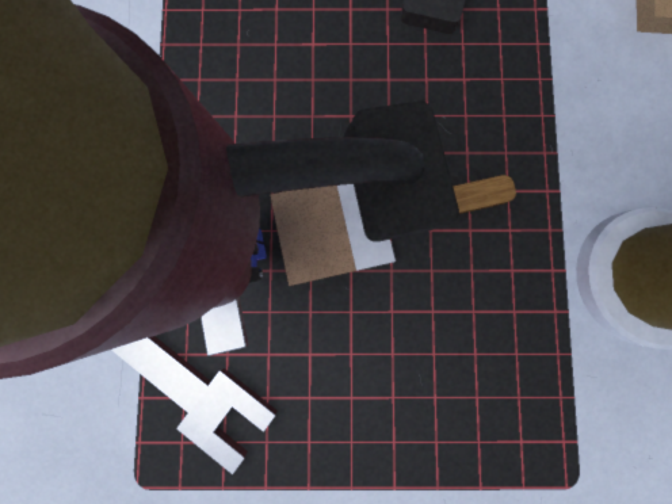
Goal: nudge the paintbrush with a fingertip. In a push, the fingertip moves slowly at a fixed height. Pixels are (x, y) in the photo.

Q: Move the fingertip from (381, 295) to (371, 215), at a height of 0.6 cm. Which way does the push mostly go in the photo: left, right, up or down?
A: up

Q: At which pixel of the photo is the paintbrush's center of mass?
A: (370, 219)

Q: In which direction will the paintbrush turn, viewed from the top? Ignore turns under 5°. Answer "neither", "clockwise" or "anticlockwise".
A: neither
